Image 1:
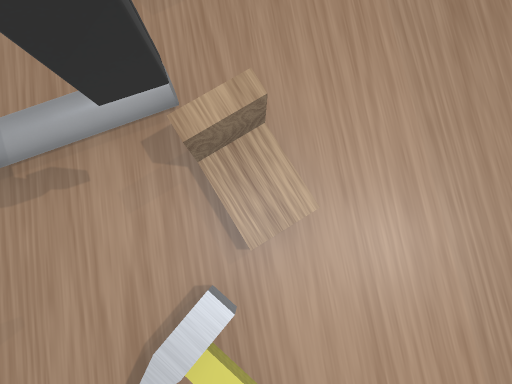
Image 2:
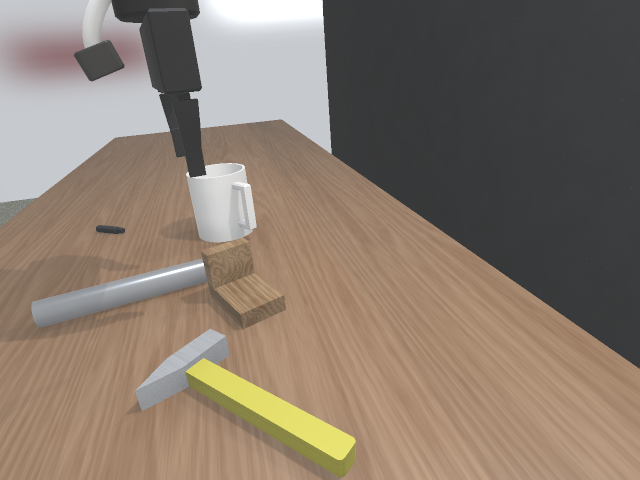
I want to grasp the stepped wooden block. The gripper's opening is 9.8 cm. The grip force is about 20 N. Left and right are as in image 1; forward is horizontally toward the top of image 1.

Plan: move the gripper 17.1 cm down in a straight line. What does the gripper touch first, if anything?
The stepped wooden block
